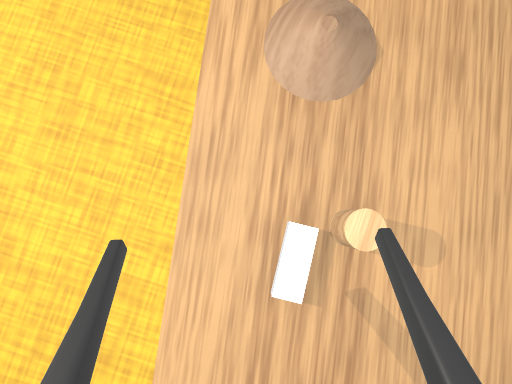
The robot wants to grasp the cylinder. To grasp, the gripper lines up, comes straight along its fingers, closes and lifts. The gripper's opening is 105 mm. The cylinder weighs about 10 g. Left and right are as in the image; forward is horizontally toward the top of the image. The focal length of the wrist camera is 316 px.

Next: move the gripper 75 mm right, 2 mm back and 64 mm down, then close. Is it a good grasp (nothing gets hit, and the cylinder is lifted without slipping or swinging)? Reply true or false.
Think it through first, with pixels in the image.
Open fingertips: (288, 239) and (455, 231)
Their height above the table: 22 mm
Way in: clear.
The fingers overlap it by 14 mm from their tips.
Width at the pads: 23 mm
Once gripped, the pads press on it about 15° from head-on.
Weight: about 10 g
Center of mass: (355, 228)
The pads can hold that.
Answer: true

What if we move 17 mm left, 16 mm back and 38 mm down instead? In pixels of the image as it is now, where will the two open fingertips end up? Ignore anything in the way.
(120, 268) and (318, 259)

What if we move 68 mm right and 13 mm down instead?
(286, 241) and (511, 232)
